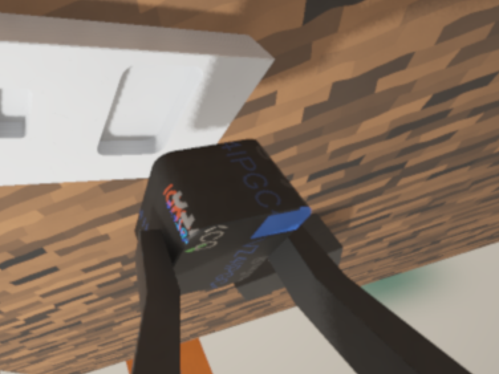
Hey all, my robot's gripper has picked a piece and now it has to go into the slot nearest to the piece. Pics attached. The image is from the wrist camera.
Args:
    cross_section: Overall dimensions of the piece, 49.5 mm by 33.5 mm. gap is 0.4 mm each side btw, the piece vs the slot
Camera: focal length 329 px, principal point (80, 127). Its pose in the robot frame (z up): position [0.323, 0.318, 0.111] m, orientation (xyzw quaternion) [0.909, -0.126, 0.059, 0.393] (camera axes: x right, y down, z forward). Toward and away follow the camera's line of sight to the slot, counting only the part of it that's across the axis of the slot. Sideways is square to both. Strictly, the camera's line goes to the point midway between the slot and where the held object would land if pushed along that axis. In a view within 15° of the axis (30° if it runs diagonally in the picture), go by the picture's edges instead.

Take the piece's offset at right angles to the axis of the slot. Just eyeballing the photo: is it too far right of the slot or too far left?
It's too far right.

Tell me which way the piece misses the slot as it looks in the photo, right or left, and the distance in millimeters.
Right, 1.2 millimeters

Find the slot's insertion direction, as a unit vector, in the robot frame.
[0.00, 0.00, -1.00]

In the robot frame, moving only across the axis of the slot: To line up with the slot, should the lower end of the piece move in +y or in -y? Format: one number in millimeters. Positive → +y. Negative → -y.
-0.6

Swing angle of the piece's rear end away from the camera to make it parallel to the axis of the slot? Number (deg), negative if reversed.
0.0
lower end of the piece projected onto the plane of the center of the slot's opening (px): (148, 114)

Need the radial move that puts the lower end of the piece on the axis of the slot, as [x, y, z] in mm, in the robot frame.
[-1.1, -0.6, 0.0]
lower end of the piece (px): (189, 192)
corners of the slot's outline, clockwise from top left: (125, 62), (208, 67), (161, 154), (93, 156)
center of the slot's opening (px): (146, 115)
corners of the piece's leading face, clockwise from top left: (155, 153), (262, 136), (212, 220), (133, 235)
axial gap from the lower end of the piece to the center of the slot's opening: 39.1 mm

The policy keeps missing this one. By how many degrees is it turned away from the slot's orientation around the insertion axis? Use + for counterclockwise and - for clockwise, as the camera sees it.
10.7°
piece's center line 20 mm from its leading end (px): (218, 249)
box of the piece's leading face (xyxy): [133, 136, 262, 235]
